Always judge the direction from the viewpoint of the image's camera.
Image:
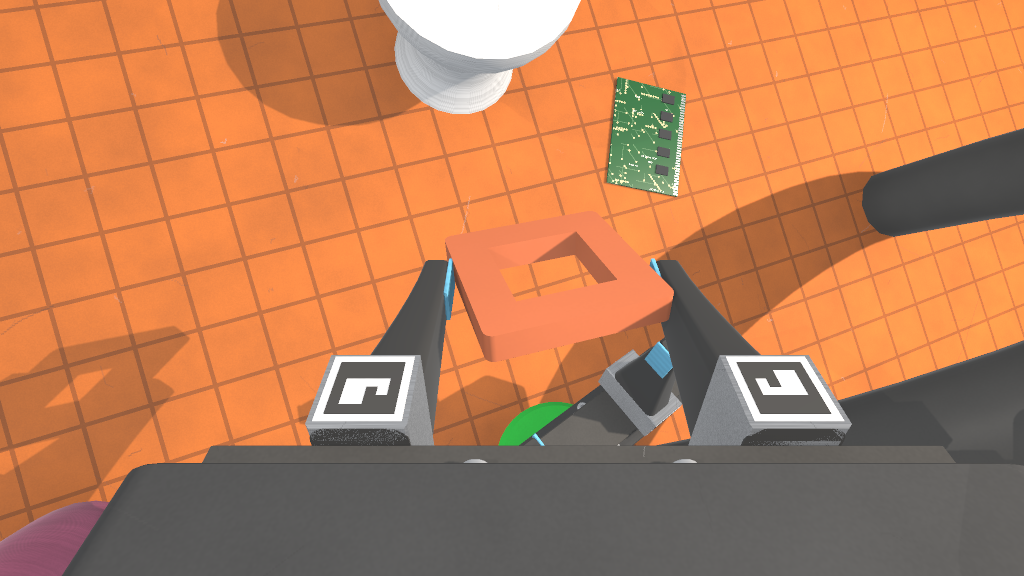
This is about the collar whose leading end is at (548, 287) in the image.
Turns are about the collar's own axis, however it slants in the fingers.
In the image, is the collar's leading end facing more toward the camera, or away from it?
Away

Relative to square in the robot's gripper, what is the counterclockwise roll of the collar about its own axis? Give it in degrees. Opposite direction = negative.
17

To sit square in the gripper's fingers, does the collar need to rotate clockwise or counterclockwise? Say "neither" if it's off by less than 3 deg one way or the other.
Clockwise
